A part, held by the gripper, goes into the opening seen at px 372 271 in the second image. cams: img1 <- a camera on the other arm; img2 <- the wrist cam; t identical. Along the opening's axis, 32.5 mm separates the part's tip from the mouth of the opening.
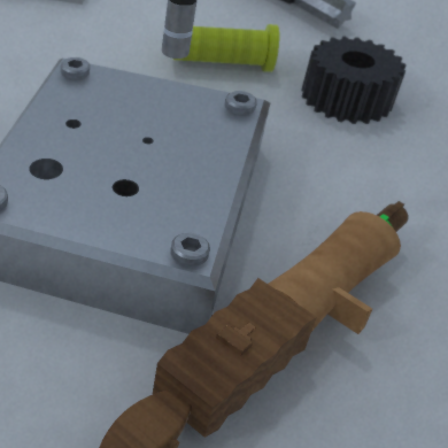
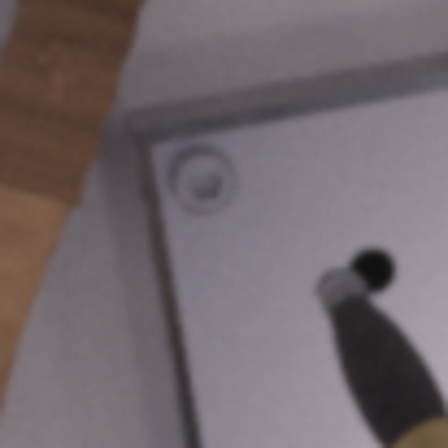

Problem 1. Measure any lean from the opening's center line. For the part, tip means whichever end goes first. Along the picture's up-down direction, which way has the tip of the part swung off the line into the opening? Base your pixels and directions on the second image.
Upward
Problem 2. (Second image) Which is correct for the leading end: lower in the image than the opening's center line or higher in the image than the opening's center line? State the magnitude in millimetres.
higher, 6.7 mm
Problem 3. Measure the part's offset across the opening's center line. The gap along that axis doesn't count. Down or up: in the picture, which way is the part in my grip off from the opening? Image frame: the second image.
up
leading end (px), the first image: [175, 52]
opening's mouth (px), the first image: [125, 187]
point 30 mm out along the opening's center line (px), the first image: [140, 32]
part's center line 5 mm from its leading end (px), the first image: [179, 18]
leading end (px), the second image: [338, 288]
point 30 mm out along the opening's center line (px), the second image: [431, 355]
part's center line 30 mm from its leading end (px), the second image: [406, 413]
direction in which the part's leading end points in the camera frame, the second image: [-0.23, -0.16, 0.96]
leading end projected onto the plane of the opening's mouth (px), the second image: [286, 205]
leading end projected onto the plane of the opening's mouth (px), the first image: [152, 226]
